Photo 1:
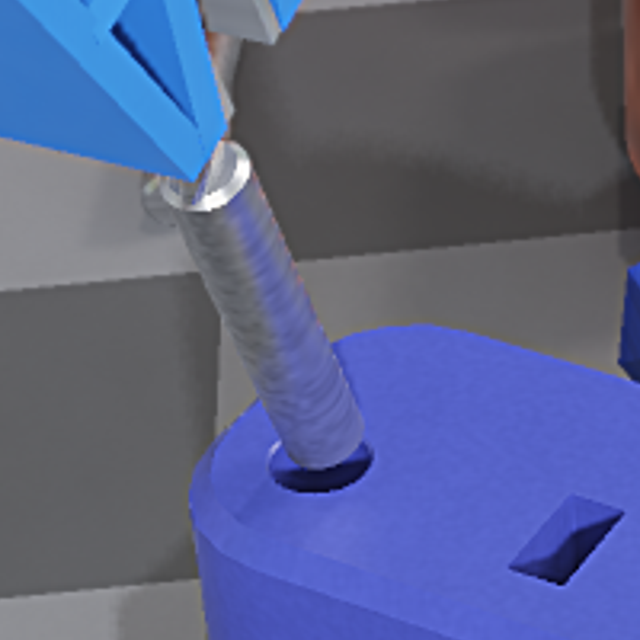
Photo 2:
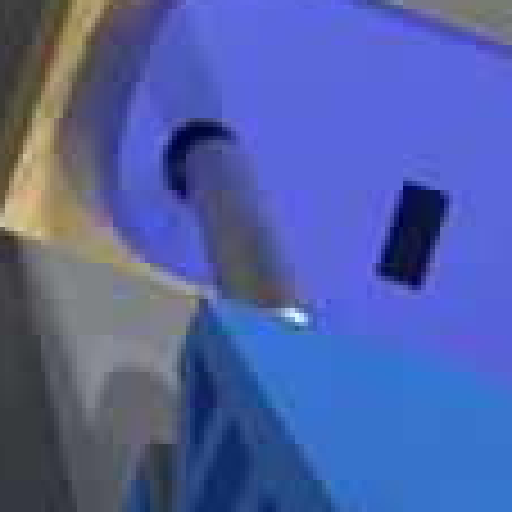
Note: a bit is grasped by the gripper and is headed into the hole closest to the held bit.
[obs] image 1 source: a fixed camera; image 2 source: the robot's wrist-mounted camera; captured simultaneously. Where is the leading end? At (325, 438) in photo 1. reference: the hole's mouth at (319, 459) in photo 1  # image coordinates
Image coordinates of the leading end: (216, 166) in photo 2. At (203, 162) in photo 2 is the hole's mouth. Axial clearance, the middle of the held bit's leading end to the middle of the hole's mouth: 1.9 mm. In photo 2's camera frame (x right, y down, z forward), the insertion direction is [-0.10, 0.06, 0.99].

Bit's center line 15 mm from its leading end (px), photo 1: (264, 305)
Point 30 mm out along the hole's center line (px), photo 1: (276, 74)
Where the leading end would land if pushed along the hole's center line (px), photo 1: (327, 461)
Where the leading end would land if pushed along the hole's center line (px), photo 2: (210, 163)
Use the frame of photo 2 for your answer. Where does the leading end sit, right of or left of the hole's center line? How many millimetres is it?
0.6 mm right
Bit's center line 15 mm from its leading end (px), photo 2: (244, 251)
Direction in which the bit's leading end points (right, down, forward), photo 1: [0.17, 0.60, 0.78]
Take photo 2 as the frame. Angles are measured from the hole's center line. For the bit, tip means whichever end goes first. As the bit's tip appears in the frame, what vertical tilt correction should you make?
Tip tilted down
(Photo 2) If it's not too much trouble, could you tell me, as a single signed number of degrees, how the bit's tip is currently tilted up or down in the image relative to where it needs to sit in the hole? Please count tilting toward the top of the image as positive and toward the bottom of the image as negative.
+19°
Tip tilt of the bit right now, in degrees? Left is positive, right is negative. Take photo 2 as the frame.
-6°
